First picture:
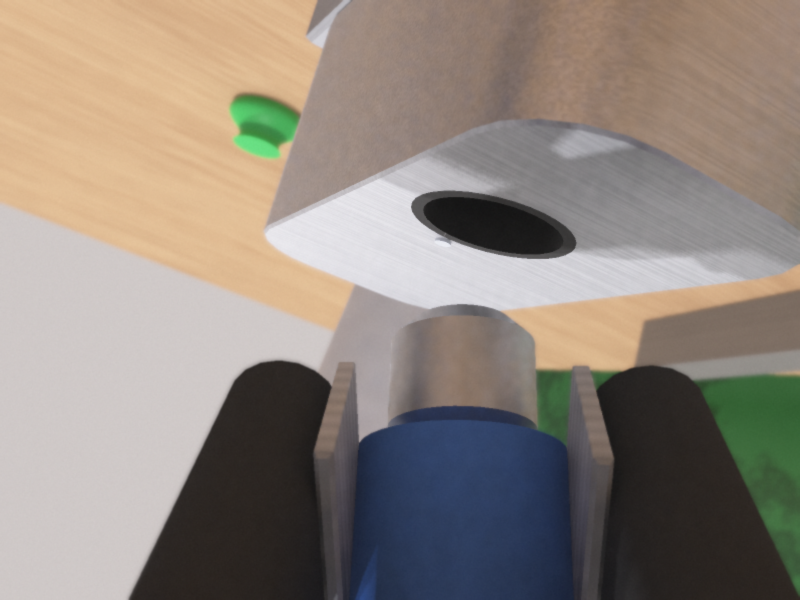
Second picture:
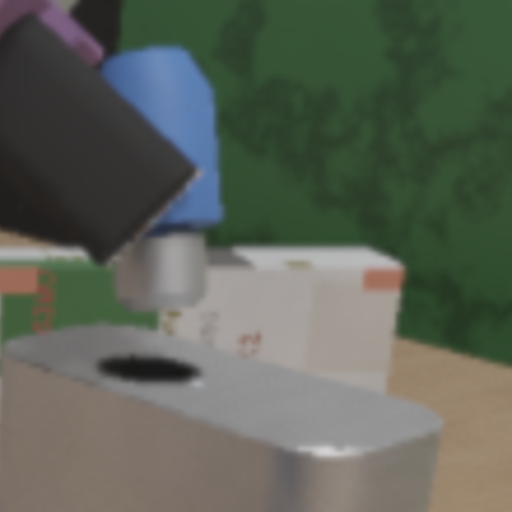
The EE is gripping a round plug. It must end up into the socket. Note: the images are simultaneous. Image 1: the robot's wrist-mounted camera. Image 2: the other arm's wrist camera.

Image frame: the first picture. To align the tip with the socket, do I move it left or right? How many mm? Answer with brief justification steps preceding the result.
Tip at x=463, y=325, socket at x=492, y=227
Gap along the axis ≈ 11.1 mm
Pushed straight in, it lands at x=487, y=230
Its miss has a component of 3.5 px left
Scale that way ≈ 9.11 px/mm
Offset = 3.5 / 9.11 = 0.4 mm
So: 0.4 mm right
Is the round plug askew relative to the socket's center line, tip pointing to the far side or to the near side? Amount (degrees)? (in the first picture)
12 deg to the far side
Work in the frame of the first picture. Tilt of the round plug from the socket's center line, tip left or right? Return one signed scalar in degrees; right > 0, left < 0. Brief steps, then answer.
Tip at x=463, y=325
20 mm back along its center line: x=461, y=511
If it were straight, that would be at x=414, y=508
The difference has a component of 44.8 px right
At about 9.97 px/mm, that's 44.8 / 9.97 = 4.5 mm
Its tail end leans asin(4.5 / 20) = 13° that way, so its tip points left
So: -13
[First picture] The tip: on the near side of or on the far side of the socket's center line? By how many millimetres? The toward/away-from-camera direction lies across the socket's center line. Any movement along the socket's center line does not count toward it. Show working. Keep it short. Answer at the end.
The first picture: tip at x=463, y=325, socket at x=492, y=227
The second picture: tip at x=162, y=309, socket at x=148, y=369
Let g be the gap along the axis, d the offset away from the first picture's camera, and s the offset to the right in the first picture
s ≈ -0.4 mm
In the first picture it looks 11.0 mm out along the axis: 0.95 g + 0.33 d = 11.0
In the second picture it looks 1.5 mm across the axis (right is positive): 0.98 d + 0.19 s = 1.5
Solving: g = 11.0 mm, d = 1.6 mm
So: 1.6 mm to the far side
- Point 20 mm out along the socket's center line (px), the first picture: x=446, y=403
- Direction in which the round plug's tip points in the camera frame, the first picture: [0.04, -0.90, 0.43]
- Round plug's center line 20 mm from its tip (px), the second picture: x=154, y=192
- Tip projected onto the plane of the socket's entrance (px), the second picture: x=156, y=371
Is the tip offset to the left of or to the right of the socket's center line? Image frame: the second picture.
Right
